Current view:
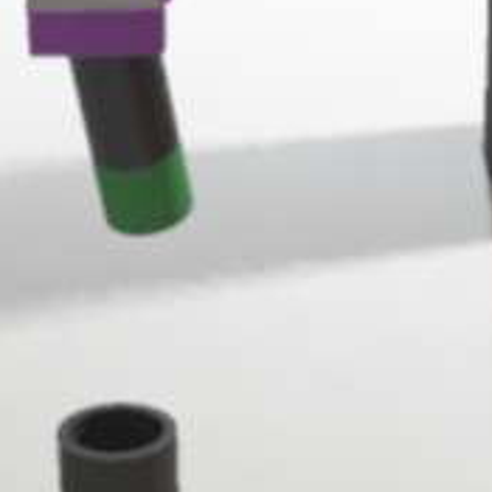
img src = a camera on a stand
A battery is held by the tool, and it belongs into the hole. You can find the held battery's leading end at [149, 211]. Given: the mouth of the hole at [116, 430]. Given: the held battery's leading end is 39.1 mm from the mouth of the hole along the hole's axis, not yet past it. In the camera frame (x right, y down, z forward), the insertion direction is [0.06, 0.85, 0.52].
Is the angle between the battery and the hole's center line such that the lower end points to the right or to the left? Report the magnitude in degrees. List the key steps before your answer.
Lower end at [149, 211]
20 mm back along its center line: [126, 104]
If it were straight, that would be at [145, 91]
The difference has a component of 20.1 px to the left
At about 6.5 px/mm, that's 20.1 / 6.5 = 3.1 mm
Its top leans asin(3.1 / 20) = 9° that way, so its lower end points to the right
Answer: 9 degrees right
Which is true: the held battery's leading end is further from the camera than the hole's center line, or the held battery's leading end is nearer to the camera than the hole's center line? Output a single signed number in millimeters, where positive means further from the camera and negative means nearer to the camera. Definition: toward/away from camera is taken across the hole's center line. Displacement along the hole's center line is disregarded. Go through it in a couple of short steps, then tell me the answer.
Lower end at [149, 211], hole at [116, 430]
Gap along the axis ≈ 39.1 mm
Pushed straight in, it lands at [157, 429]
Its miss has a component of 1.1 px nearer to the camera
Scale that way ≈ 2.83 px/mm
Offset = 1.1 / 2.83 = 0.4 mm
Answer: -0.4
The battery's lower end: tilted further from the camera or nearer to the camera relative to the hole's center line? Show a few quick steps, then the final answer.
If it were straight, the battery would be seen about 67° from end-on
It's seen about 57° from end-on
Its top leans 67 - 57 = 10° nearer to the camera, so its lower end points further from the camera
Answer: Further
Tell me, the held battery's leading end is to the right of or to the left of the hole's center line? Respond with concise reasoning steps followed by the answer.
Lower end at [149, 211], hole at [116, 430]
Gap along the axis ≈ 39.1 mm
Pushed straight in, it lands at [157, 429]
Its miss has a component of 40.5 px to the right
Scale that way ≈ 6.04 px/mm
Offset = 40.5 / 6.04 = 6.7 mm
Answer: Right
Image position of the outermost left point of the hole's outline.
[68, 432]
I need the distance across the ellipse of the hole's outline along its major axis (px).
97
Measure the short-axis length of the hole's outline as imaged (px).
45
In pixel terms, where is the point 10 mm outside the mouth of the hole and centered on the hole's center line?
[114, 376]
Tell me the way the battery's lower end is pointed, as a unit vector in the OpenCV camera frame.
[0.22, 0.73, 0.65]
